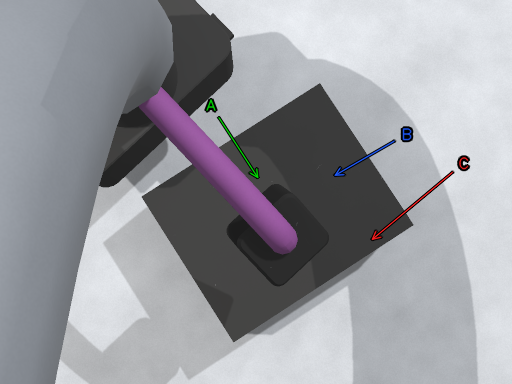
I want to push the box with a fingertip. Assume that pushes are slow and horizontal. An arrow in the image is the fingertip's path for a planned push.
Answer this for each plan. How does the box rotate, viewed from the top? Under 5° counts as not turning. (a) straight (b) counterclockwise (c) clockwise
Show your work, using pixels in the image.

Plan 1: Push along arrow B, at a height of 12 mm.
Center of mass: (276, 213)
Path: (394, 141) to (335, 175)
Looking along the push, its line passes 2 mm right of the center of mass.
That leaves almost no lever to turn it.
Answer: a
